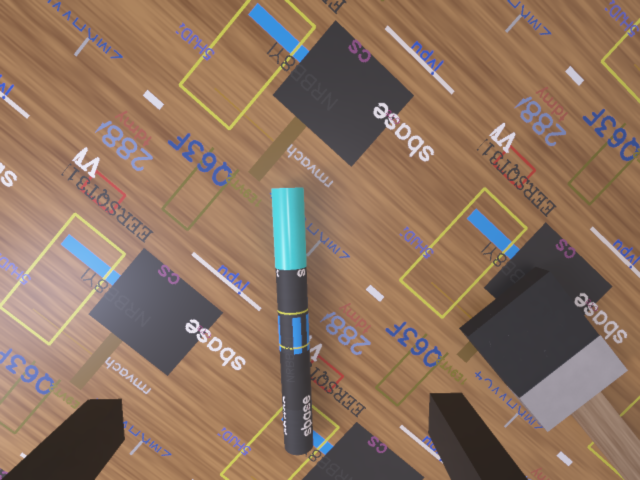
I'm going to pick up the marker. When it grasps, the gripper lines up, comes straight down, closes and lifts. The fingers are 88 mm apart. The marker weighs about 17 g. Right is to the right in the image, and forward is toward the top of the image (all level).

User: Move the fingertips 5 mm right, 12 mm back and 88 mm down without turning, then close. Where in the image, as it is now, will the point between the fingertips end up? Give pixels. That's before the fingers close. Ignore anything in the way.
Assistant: (302, 337)

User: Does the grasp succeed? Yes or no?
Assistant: Yes

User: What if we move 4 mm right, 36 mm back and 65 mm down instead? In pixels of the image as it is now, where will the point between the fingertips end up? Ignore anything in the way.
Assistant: (299, 401)

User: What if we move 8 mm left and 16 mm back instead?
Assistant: (250, 464)

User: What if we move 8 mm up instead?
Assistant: (275, 430)

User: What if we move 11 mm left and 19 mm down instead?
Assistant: (251, 382)
